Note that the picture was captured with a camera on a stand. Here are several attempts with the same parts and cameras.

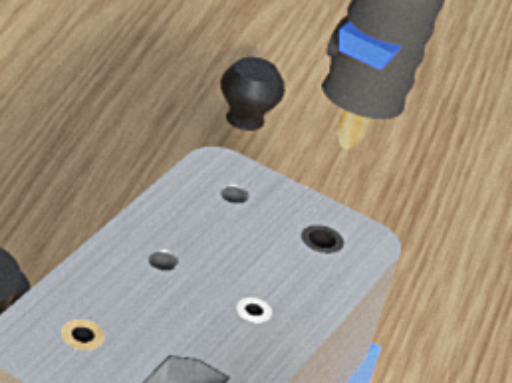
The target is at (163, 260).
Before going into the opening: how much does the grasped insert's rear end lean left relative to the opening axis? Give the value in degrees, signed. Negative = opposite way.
-4

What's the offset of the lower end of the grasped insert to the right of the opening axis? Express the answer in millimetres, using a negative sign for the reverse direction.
+30
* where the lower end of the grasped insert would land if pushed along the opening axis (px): (314, 254)
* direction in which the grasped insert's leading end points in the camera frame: [-0.15, 0.82, 0.55]
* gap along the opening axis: 29 mm

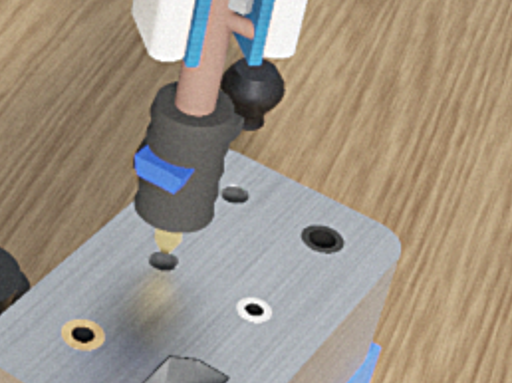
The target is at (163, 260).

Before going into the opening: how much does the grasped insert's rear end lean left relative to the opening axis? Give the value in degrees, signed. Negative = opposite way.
0

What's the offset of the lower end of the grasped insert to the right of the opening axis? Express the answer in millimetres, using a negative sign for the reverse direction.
0
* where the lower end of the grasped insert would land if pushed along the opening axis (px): (163, 260)
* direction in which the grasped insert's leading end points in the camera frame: [-0.07, 0.79, 0.61]
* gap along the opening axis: 3 mm

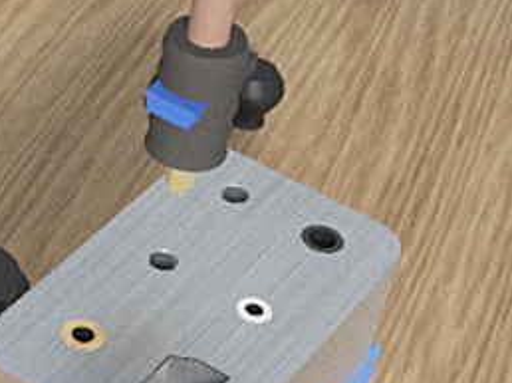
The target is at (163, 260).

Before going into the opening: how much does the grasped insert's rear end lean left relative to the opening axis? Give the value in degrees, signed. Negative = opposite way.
0

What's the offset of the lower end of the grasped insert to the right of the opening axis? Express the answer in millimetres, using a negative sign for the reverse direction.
0
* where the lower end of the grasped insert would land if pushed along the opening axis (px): (163, 259)
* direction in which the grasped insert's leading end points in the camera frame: [-0.07, 0.79, 0.61]
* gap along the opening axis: 18 mm

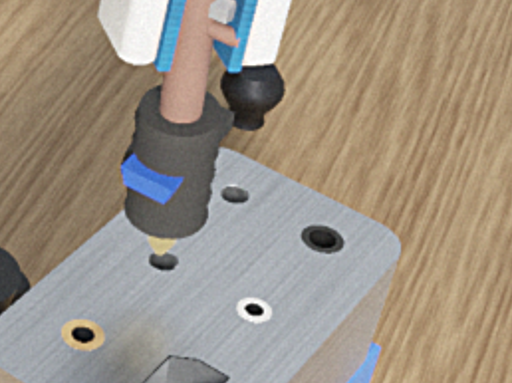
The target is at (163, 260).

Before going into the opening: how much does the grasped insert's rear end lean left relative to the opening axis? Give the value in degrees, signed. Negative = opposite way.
+2

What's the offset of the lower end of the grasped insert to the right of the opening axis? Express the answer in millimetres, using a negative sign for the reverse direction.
-1
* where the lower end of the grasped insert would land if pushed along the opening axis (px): (153, 285)
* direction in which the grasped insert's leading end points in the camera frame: [-0.01, 0.74, 0.68]
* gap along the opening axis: 9 mm

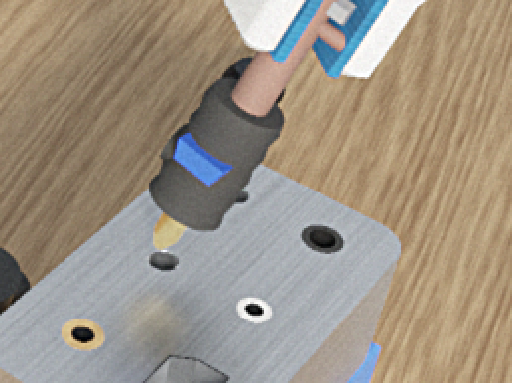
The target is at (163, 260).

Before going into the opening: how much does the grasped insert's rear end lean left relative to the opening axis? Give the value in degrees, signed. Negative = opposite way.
-18

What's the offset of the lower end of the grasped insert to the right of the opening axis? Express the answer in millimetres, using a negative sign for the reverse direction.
-2
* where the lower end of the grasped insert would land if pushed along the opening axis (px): (153, 271)
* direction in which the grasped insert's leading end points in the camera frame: [-0.39, 0.76, 0.53]
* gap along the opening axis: 7 mm

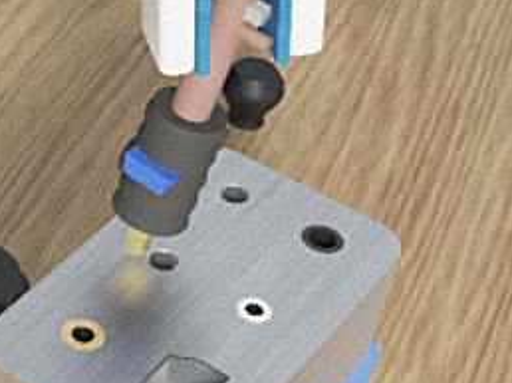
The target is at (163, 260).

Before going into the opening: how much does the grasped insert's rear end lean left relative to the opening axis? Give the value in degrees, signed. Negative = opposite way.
-9

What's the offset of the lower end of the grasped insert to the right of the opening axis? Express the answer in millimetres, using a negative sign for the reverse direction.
-6
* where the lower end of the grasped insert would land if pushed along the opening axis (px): (133, 254)
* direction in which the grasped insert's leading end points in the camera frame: [-0.23, 0.78, 0.58]
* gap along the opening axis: 0 mm

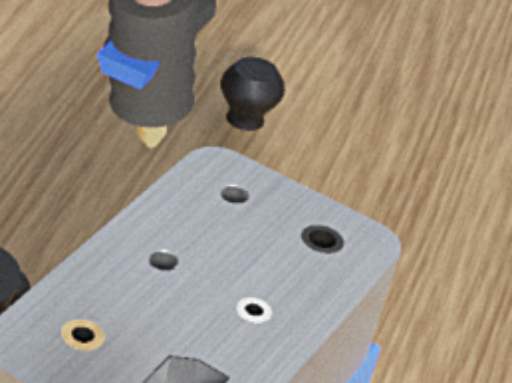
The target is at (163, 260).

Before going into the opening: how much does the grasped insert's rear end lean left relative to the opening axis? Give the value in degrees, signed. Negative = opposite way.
+7

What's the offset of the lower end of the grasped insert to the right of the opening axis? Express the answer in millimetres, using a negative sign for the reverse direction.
-7
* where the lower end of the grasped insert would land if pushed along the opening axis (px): (132, 245)
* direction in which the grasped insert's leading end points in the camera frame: [0.08, 0.73, 0.68]
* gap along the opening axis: 27 mm

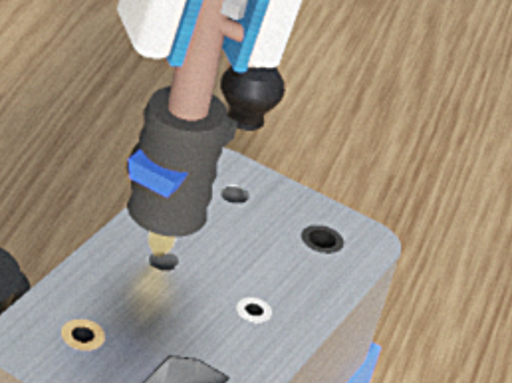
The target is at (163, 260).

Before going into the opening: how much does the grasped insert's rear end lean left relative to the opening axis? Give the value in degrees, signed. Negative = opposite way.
0

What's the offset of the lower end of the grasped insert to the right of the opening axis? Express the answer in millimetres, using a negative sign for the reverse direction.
-1
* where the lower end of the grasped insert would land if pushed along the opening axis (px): (157, 257)
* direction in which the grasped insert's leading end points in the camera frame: [-0.07, 0.79, 0.61]
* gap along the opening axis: 1 mm
